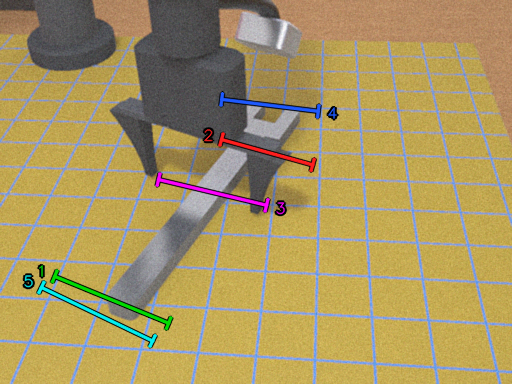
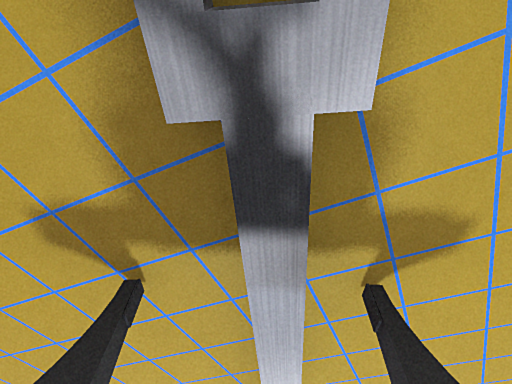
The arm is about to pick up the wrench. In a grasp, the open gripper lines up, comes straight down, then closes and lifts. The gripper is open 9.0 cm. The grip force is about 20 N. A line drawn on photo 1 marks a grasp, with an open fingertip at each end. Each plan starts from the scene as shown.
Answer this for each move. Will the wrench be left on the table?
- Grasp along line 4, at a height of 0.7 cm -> Yes
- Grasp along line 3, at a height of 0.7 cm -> No
